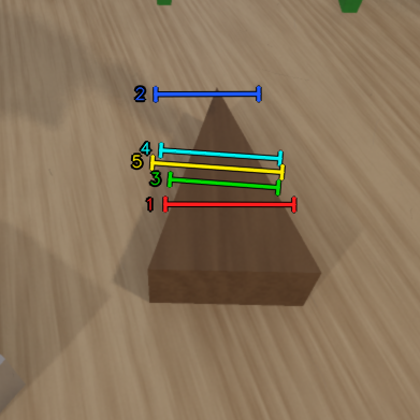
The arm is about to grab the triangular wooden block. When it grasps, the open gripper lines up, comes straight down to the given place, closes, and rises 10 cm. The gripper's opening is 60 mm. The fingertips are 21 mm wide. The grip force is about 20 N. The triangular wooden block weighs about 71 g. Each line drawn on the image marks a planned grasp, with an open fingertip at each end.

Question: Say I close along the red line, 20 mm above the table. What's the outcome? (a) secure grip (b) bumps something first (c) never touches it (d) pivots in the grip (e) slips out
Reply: a
